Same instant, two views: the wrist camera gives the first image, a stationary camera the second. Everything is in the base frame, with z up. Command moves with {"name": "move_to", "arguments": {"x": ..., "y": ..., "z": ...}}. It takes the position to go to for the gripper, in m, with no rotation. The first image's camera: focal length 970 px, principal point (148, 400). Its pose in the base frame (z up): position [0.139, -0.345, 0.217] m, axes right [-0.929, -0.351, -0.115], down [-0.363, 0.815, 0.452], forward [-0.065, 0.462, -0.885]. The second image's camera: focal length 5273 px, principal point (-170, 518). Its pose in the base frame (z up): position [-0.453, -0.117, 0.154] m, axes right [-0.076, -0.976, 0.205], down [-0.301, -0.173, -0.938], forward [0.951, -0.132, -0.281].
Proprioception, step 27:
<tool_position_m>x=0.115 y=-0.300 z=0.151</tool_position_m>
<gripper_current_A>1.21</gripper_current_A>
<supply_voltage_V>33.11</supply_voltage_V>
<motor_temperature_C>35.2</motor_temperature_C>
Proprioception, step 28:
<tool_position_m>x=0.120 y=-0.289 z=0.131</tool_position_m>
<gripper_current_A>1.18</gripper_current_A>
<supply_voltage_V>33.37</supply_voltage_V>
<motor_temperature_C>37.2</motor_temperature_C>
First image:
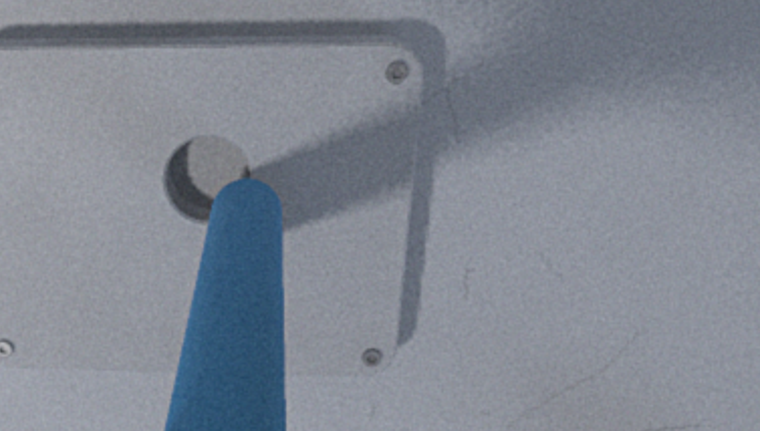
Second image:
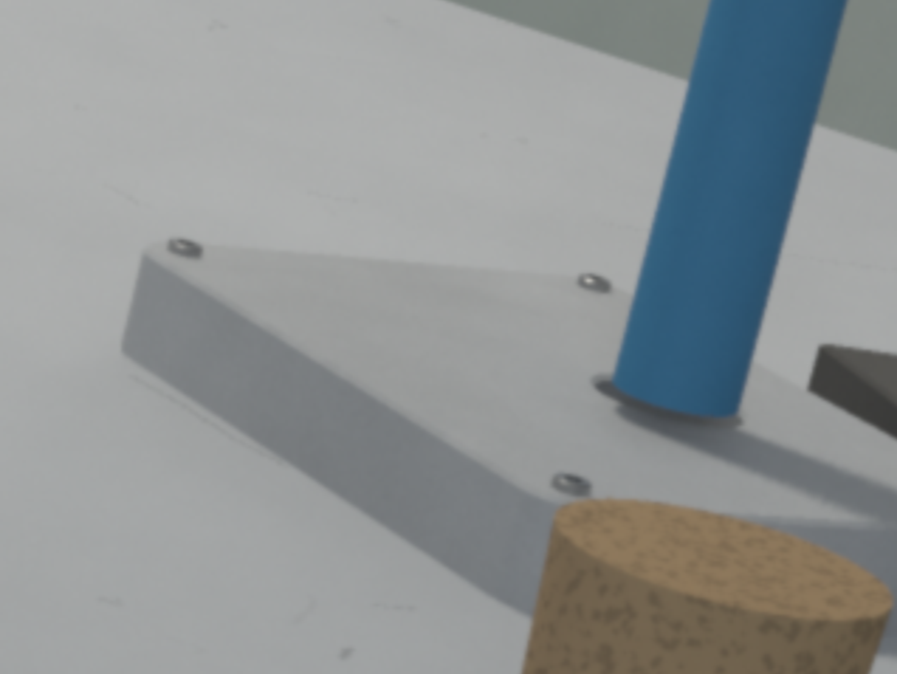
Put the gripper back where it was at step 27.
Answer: {"name": "move_to", "arguments": {"x": 0.115, "y": -0.300, "z": 0.151}}

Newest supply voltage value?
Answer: 33.37 V

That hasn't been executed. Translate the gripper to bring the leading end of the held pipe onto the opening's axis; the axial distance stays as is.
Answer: {"name": "move_to", "arguments": {"x": 0.130, "y": -0.292, "z": 0.131}}
